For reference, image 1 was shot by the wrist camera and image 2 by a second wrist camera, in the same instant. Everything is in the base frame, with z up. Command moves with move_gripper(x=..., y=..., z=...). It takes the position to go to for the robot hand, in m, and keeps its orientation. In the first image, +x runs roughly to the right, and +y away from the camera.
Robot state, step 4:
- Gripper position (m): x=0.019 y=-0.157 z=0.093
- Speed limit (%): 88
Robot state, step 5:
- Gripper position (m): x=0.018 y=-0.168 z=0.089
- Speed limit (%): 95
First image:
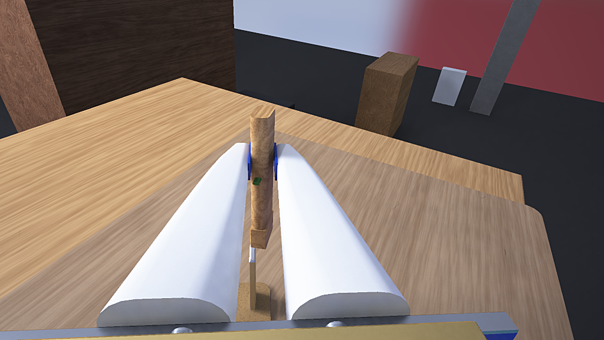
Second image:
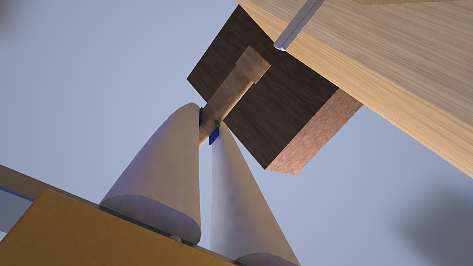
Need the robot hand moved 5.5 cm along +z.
move_gripper(x=0.018, y=-0.168, z=0.144)

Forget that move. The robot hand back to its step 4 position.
move_gripper(x=0.019, y=-0.157, z=0.093)
